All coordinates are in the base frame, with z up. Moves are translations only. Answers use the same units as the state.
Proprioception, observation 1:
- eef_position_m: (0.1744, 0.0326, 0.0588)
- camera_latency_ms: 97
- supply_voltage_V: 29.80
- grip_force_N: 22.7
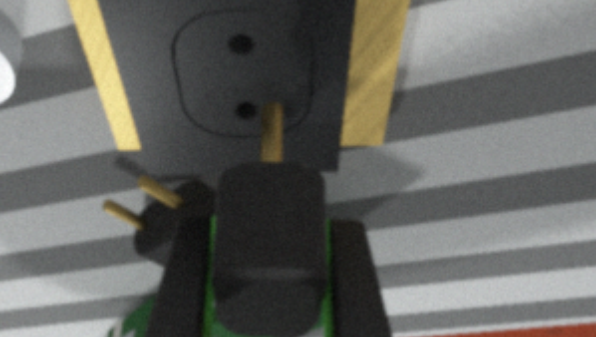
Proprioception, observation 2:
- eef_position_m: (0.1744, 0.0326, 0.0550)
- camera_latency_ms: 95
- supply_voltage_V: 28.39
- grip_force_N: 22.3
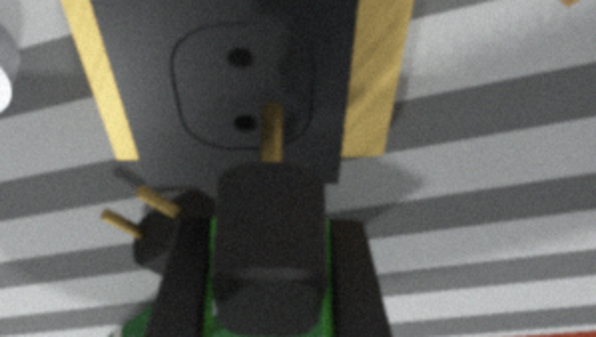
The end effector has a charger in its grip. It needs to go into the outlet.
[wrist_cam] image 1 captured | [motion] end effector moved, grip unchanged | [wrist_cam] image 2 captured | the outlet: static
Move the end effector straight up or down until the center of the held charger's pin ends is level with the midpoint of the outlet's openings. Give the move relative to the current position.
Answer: (0.0000, 0.0000, -0.0042)
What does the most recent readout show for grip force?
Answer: 22.3 N
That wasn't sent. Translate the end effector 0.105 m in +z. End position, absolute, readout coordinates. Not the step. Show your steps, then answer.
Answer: Now at (0.1744, 0.0326, 0.0550)
Move by (0.0000, 0.0000, 0.1050)
x: 0.1744 + 0.0000 = 0.1744
y: 0.0326 + 0.0000 = 0.0326
z: 0.0550 + 0.1050 = 0.1600
So: (0.1744, 0.0326, 0.1600)
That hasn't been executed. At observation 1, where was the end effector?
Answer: (0.1744, 0.0326, 0.0588)
